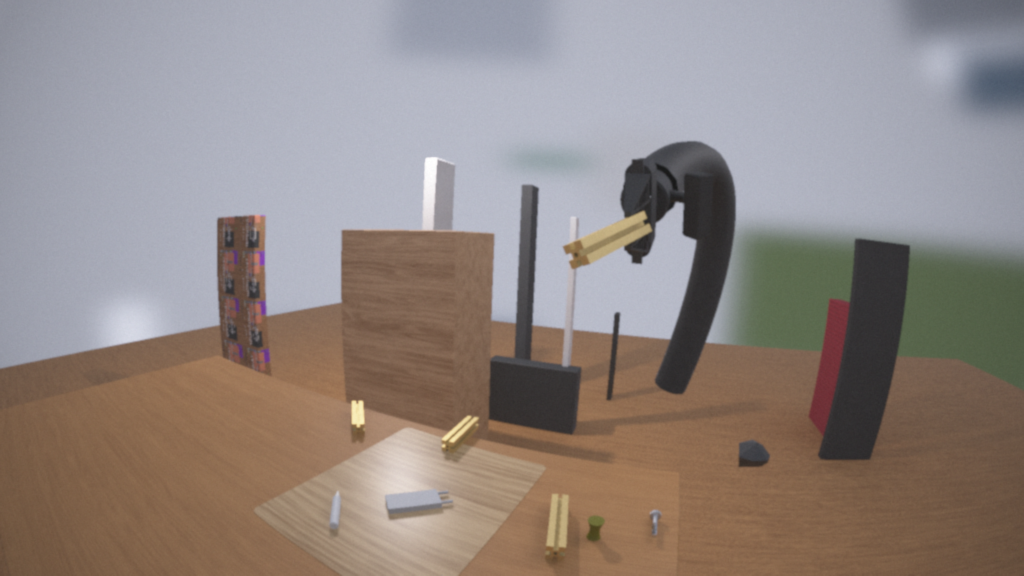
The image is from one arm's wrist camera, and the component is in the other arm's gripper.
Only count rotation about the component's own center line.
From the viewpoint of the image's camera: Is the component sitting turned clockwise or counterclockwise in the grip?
counterclockwise

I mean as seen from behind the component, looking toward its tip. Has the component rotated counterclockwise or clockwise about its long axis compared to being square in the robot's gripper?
clockwise

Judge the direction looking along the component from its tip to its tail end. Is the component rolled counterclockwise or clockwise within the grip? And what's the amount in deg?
26.4 deg counterclockwise

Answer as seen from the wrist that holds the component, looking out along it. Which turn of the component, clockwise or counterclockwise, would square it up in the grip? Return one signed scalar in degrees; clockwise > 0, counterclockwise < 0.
-26.4
